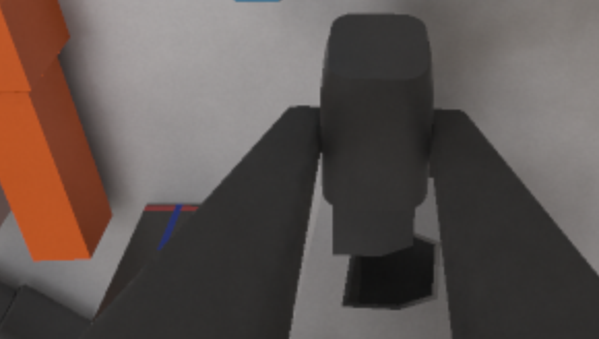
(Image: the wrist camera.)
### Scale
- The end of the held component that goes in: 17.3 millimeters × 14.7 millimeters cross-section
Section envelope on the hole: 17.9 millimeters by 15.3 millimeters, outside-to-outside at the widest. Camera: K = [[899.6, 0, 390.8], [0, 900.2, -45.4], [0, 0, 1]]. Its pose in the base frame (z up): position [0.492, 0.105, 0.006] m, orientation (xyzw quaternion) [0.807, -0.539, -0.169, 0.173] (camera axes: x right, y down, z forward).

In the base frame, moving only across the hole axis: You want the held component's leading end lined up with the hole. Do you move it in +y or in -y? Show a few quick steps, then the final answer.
Move right ≈ 3.5 mm, along [0.38, -0.92, -0.11]
Move away from the camera ≈ -4.4 mm, along [-0.04, 0.11, -0.99]
y: 3.5 × -0.92 + -4.4 × 0.11 = -3.7 mm
Answer: -y
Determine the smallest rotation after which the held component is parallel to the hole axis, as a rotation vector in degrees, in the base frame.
[-1, 3, 3]
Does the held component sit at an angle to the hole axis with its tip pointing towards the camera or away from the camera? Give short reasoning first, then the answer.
Tip at (373, 220)
30 mm back along its center line: (377, 99)
If it were straight, that would be at (369, 91)
The difference has a component of 7.1 px towards the camera
At about 3.44 px/mm, that's 7.1 / 3.44 = 2.1 mm
Its tail end leans asin(2.1 / 30) = 4° that way, so its tip points away from the camera
Answer: Away
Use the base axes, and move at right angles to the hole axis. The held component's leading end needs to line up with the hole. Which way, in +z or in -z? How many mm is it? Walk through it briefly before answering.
Move right ≈ 3.5 mm, along [0.38, -0.92, -0.11]
Move away from the camera ≈ -4.4 mm, along [-0.04, 0.11, -0.99]
z: 3.5 × -0.11 + -4.4 × -0.99 = 4.0 mm
Answer: +z, 4.0 mm
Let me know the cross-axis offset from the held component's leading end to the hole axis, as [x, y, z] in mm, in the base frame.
[1.5, -3.7, 4.0]
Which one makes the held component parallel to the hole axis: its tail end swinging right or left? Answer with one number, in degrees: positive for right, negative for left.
-3
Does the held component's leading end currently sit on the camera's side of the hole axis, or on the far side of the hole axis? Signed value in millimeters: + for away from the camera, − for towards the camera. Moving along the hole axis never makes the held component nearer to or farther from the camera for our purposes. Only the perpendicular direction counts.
4.4
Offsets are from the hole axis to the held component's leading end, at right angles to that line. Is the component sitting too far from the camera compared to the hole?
Yes
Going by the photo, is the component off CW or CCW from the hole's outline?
It's off 5° CCW.
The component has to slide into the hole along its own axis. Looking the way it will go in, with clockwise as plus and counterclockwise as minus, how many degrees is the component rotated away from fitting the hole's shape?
-5°
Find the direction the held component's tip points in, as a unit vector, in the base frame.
[-0.94, -0.33, -0.06]
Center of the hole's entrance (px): (393, 267)
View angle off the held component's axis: 42 degrees
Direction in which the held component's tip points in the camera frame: [-0.03, 0.85, 0.52]
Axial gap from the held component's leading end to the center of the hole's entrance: 7.8 mm
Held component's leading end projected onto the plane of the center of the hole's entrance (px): (375, 250)
